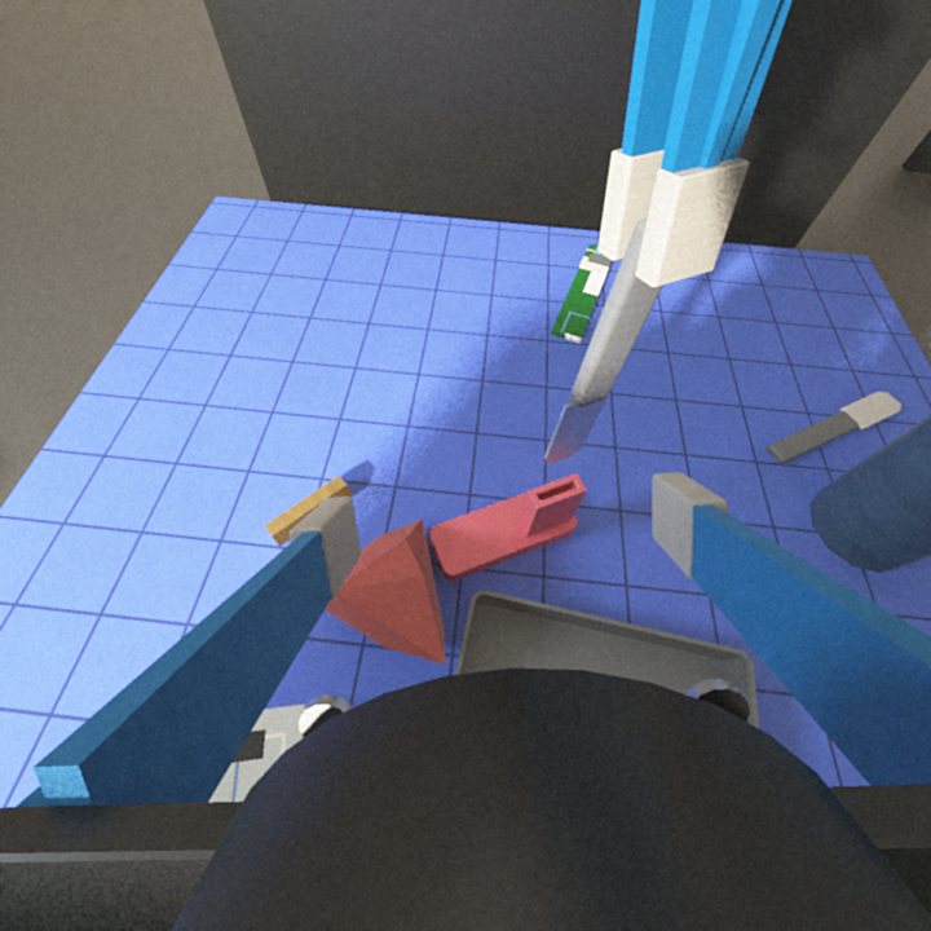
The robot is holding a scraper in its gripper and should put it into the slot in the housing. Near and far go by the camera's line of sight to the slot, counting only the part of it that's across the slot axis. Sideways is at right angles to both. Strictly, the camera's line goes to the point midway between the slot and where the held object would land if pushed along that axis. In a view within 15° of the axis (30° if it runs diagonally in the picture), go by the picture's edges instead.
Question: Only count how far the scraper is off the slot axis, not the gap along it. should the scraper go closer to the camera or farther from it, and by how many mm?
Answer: closer to the camera, 5.8 mm

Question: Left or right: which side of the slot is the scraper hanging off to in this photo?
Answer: left

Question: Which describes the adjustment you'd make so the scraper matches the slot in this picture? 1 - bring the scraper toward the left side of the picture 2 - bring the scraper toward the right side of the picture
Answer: 2

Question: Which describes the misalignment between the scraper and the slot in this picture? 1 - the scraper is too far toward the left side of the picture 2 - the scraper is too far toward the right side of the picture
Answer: 1
